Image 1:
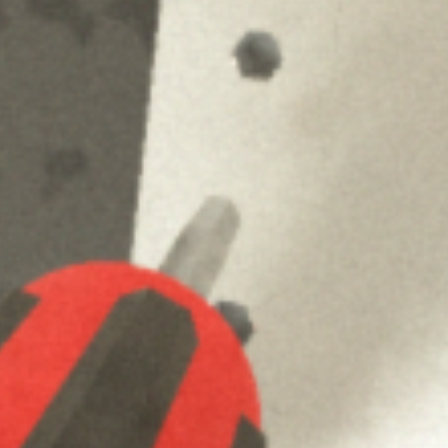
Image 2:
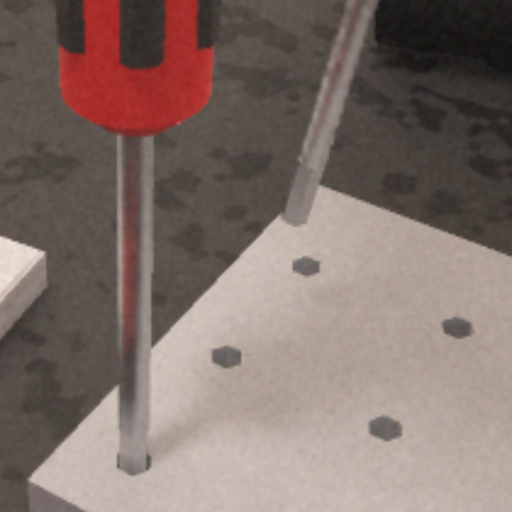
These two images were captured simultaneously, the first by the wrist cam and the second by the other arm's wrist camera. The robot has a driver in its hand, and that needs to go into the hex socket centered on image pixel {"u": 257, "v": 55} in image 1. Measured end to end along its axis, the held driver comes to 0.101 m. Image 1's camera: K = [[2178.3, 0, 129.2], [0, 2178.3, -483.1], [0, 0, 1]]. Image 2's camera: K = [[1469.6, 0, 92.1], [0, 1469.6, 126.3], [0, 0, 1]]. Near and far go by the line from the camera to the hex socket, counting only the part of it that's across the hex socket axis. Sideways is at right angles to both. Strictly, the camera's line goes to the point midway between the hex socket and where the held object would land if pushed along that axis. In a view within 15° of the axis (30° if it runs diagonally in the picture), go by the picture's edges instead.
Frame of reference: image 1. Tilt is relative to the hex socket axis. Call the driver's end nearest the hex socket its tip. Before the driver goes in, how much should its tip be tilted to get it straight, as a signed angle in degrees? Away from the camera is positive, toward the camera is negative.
-9°
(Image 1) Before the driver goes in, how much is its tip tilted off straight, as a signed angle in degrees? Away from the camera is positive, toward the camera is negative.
+9°
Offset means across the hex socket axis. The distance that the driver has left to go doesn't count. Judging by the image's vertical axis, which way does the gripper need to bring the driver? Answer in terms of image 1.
Up
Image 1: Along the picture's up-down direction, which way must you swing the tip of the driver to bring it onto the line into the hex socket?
Downward
